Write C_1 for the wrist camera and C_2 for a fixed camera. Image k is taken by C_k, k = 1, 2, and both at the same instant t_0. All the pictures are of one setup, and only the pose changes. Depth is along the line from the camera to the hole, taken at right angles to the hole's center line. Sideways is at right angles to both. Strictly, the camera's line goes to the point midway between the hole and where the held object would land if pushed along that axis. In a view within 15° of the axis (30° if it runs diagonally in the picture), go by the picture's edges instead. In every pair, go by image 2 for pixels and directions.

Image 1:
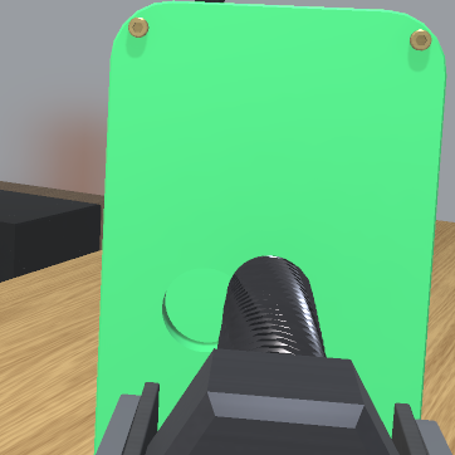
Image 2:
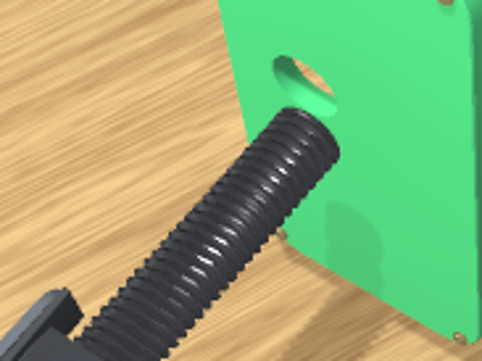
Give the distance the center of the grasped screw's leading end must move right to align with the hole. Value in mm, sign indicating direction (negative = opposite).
-7.4

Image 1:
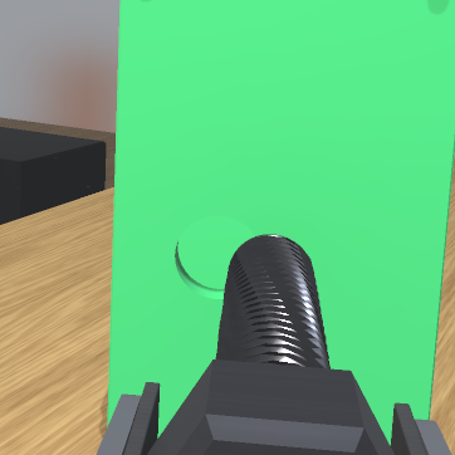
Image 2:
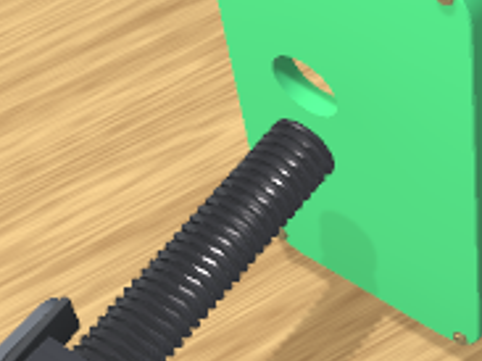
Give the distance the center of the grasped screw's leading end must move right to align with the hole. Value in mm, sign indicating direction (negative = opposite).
-8.3
